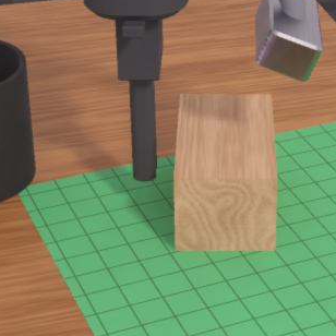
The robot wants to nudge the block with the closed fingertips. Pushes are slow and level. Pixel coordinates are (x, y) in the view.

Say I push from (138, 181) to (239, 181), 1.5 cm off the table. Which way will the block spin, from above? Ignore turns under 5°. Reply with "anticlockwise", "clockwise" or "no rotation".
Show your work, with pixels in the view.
In the view, it goes mostly right.
The center of mass is at (225, 169). Projected to the push's height, it's at (225, 182).
The push's line passes through the center of mass.
Pushing right, through the center of mass, slides it with almost no turn.
Answer: no rotation
